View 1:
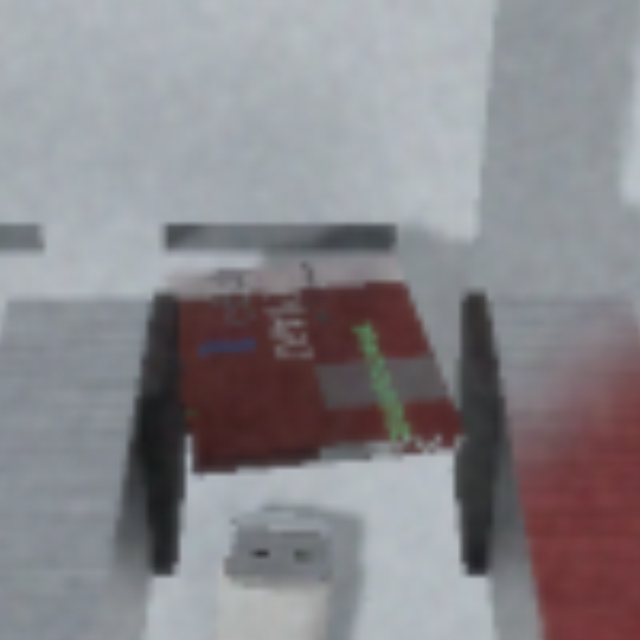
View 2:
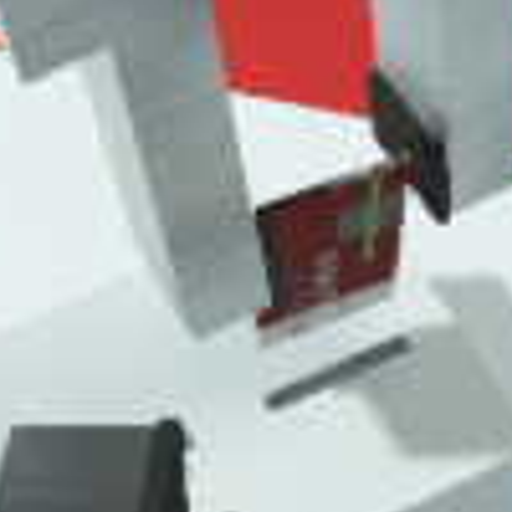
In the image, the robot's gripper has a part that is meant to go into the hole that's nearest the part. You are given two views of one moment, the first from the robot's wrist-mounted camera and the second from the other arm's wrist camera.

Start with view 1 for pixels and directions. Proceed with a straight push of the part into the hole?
Not yet. Tilt the part's rear end 6.6° left, pivoting on its leading end. Shift the part 3 mm to the far side. Then guide it straight in.
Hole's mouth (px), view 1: (279, 239)
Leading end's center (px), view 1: (279, 272)
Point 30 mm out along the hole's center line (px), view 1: (287, 394)
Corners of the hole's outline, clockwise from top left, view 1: (162, 225), (396, 224), (394, 253), (163, 253)
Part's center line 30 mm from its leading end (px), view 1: (327, 441)
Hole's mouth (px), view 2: (337, 372)
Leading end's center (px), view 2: (324, 320)
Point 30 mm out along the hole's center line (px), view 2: (328, 263)
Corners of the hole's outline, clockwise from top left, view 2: (261, 396), (401, 333), (411, 349), (271, 413)
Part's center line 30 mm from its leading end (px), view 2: (334, 192)
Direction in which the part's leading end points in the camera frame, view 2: [-0.07, 0.52, 0.85]
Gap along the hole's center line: 12 mm
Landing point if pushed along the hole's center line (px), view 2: (327, 361)
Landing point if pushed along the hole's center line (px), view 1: (276, 217)
